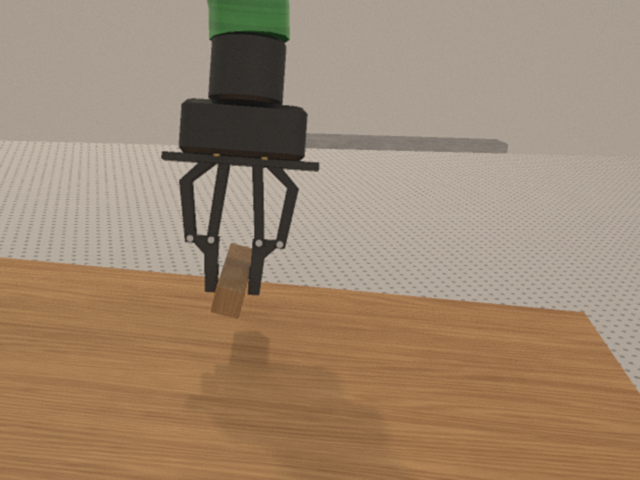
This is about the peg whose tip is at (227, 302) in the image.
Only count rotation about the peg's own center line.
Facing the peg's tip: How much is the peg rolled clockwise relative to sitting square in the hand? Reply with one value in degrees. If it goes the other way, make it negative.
11
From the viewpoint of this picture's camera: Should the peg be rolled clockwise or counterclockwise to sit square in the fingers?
counterclockwise
